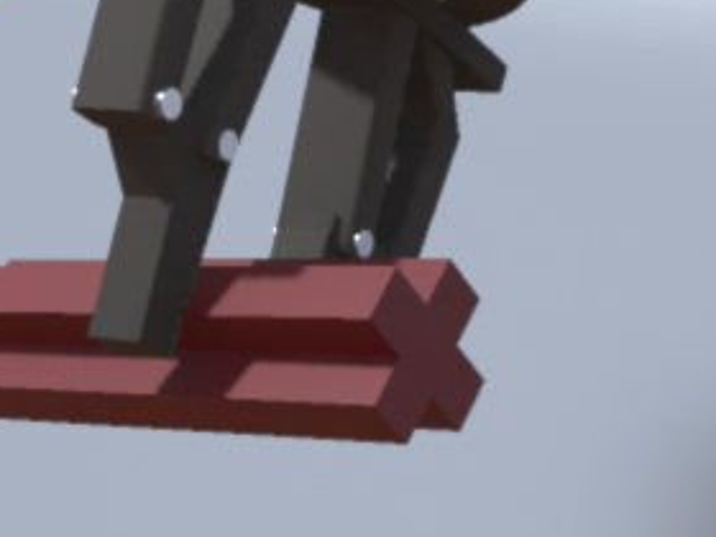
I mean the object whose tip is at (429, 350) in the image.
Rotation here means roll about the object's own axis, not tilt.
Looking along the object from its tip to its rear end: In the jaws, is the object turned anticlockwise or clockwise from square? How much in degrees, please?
18.3° clockwise
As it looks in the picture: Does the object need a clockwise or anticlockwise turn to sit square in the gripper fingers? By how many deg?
18.3° anticlockwise
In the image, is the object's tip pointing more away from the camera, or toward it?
toward
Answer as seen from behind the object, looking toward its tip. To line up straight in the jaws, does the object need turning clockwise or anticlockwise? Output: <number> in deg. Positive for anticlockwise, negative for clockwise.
-18.3
